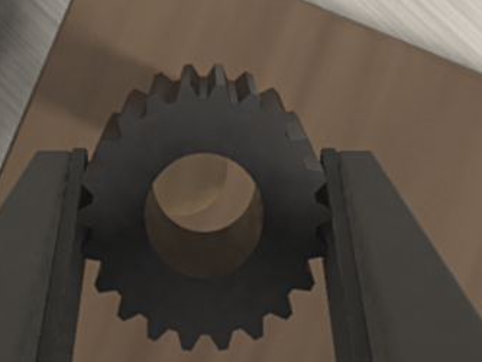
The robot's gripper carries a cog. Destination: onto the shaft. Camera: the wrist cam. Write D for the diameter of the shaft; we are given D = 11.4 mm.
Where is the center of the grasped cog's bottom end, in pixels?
[204, 177]

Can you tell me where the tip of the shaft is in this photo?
[181, 166]

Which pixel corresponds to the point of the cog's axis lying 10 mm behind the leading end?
[204, 211]

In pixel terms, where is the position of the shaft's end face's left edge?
[135, 164]

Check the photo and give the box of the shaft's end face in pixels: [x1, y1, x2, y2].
[135, 119, 227, 215]

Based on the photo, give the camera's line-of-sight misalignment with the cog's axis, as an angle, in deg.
19

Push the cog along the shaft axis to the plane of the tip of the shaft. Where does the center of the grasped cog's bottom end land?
[204, 159]

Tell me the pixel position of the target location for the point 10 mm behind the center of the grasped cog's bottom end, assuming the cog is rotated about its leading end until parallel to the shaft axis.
[204, 211]

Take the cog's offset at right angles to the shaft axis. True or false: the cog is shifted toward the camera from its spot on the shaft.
True

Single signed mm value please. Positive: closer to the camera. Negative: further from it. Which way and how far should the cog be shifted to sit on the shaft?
-1.1

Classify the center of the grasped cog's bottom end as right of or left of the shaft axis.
right

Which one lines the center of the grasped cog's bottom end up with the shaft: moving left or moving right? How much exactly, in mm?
2.8 mm left

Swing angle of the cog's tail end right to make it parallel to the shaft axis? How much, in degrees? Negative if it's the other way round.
0
